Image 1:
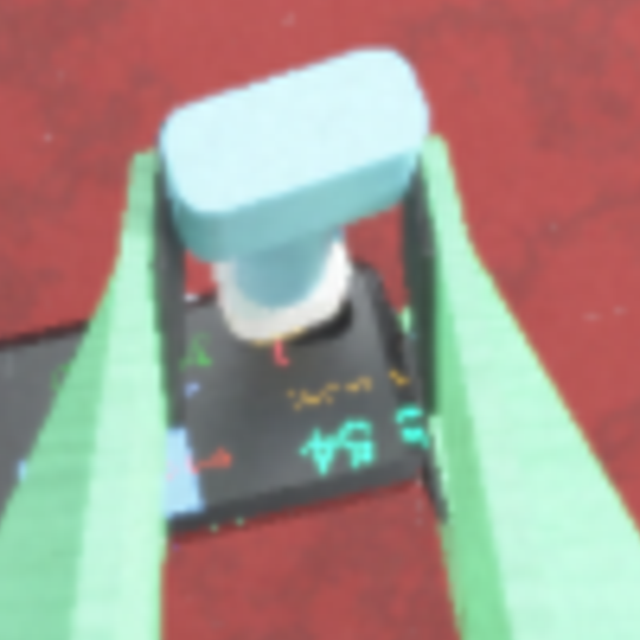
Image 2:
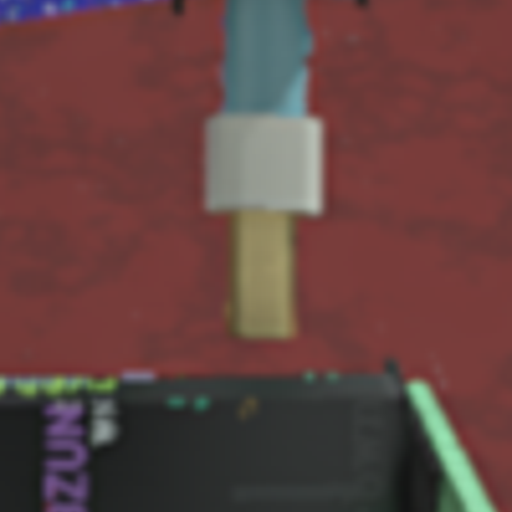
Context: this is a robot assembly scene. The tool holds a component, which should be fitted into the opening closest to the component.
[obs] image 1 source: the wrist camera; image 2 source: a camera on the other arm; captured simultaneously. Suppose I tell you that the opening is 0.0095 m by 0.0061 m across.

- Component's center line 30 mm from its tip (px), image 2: (264, 98)
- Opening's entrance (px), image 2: (299, 372)
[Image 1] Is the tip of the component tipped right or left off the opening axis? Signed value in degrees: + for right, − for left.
-3
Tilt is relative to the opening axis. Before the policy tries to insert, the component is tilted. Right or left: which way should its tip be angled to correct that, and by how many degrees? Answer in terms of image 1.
Right, 3 degrees
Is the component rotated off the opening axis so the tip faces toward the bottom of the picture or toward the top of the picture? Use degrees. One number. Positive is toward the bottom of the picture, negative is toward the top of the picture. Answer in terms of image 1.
+1
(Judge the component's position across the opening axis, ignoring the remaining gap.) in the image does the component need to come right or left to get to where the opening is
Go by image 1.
right
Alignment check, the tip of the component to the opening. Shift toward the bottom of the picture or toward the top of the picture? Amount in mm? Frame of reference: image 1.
Up, 1.1 mm
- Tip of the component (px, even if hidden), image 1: (275, 319)
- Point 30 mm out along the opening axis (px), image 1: (314, 261)
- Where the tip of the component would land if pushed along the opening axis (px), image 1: (276, 326)
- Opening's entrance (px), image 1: (315, 318)
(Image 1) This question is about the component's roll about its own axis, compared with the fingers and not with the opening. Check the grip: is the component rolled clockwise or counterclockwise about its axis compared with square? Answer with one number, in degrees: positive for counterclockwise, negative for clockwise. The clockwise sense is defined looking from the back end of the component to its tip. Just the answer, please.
+16
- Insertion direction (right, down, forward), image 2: [0.01, 1.00, -0.03]
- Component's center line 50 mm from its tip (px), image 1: (287, 207)
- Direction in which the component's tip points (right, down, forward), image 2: [-0.03, 1.00, -0.03]
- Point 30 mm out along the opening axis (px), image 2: (293, 133)
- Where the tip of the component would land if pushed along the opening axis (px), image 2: (260, 373)
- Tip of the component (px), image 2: (259, 337)
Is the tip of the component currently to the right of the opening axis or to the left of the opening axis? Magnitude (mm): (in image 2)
Left, 4.9 mm
